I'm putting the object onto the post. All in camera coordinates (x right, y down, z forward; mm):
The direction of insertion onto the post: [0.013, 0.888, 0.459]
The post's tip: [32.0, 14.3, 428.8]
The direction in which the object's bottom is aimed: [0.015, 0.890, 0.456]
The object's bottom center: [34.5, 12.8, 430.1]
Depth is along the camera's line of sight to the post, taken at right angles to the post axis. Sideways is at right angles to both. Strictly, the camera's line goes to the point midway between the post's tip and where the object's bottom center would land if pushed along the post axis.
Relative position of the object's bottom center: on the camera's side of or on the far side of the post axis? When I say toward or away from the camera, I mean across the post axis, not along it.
Far side
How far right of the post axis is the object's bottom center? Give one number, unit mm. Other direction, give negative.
+2.4
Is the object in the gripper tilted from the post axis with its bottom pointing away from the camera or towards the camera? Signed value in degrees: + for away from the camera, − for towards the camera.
-0.2
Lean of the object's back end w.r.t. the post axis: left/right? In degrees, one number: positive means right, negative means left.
-0.2
